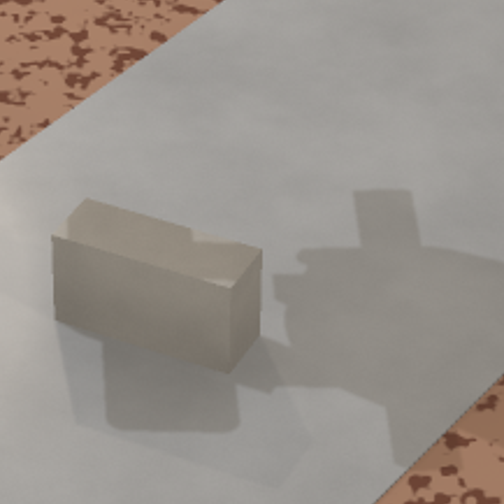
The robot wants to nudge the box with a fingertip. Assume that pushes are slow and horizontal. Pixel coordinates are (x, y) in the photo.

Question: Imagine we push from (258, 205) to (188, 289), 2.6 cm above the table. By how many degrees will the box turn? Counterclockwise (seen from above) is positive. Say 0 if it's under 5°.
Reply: -46
